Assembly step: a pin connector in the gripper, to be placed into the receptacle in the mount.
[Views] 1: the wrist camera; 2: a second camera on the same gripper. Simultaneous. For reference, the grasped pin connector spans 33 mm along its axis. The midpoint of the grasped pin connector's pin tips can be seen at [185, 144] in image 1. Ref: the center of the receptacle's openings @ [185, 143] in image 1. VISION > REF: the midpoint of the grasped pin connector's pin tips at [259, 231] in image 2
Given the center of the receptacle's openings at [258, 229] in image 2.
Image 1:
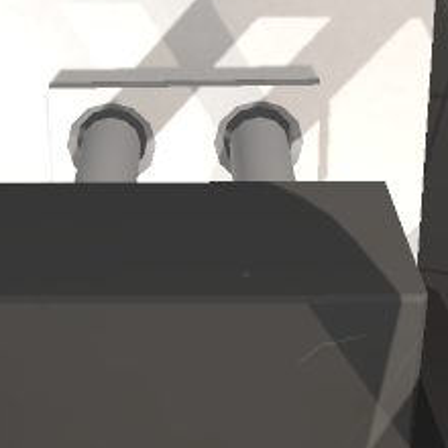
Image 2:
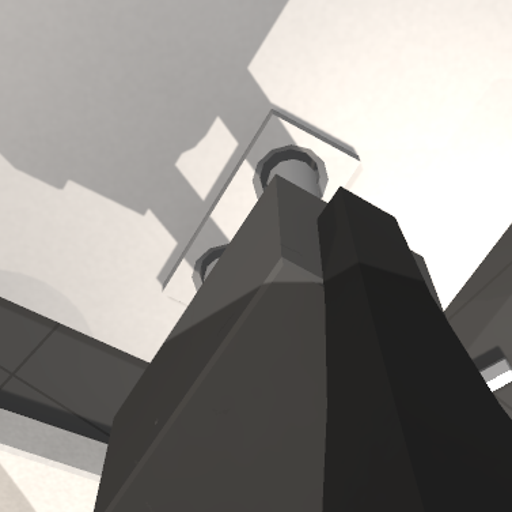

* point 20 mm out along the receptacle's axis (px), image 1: [183, 260]
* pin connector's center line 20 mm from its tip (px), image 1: [185, 275]
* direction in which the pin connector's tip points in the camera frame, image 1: [0.00, -0.41, 0.91]
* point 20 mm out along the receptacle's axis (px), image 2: [273, 346]
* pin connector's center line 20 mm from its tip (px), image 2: [262, 344]
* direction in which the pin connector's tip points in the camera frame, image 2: [0.00, -0.41, 0.91]
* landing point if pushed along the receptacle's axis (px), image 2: [259, 229]
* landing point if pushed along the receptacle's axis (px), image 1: [185, 142]
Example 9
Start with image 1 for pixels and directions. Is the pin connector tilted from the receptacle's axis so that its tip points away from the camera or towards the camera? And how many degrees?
towards, 3°
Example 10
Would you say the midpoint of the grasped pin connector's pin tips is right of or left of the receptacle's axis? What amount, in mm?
0.0 mm
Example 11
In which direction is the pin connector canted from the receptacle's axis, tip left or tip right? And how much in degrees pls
0°
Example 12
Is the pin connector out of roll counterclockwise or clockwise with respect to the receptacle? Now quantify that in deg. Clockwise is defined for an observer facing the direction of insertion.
clockwise, 1°
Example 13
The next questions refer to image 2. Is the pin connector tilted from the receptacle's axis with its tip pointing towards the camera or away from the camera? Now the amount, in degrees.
away, 1°
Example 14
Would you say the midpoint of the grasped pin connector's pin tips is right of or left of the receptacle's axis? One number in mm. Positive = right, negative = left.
0.1
